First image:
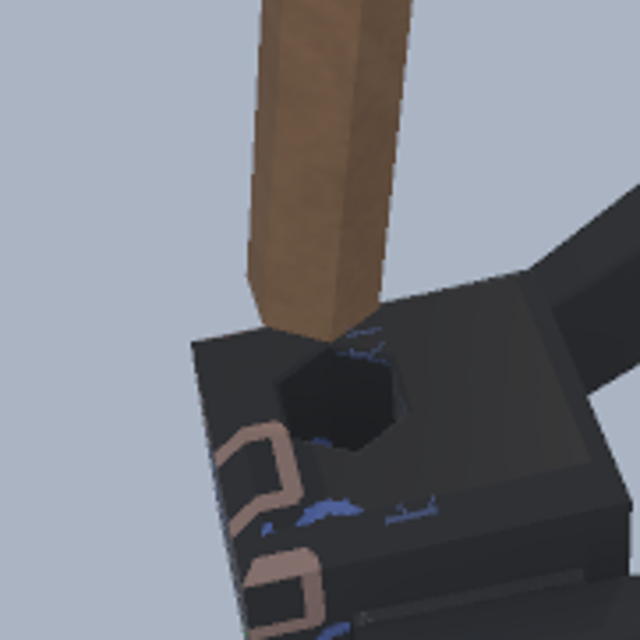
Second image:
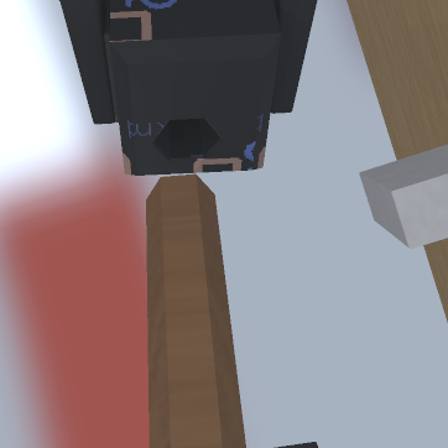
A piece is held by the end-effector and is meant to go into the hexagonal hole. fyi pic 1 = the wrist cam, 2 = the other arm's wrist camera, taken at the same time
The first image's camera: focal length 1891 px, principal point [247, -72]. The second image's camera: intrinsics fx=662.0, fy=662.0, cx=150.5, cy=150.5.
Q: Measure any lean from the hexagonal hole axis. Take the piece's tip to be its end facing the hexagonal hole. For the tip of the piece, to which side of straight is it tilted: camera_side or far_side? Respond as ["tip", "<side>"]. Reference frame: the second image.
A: ["tip", "far_side"]
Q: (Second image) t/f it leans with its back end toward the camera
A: true
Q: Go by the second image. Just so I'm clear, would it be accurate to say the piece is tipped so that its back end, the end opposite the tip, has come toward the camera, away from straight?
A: Yes
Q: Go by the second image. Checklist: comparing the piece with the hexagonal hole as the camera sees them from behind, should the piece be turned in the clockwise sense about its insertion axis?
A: Yes
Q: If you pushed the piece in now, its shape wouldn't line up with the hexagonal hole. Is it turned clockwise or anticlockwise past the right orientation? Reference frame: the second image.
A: It's turned anticlockwise past it.
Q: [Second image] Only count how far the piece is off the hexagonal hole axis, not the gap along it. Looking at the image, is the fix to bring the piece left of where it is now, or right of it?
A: The fix is to bring it right.
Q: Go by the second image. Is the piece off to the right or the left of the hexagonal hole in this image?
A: The left
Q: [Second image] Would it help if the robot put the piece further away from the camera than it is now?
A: No
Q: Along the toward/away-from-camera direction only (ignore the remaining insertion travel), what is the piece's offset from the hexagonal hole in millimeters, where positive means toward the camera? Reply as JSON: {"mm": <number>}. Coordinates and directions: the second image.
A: {"mm": -1.2}
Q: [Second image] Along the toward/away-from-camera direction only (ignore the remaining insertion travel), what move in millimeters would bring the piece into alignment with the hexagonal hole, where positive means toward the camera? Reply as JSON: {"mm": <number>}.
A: {"mm": 1.2}
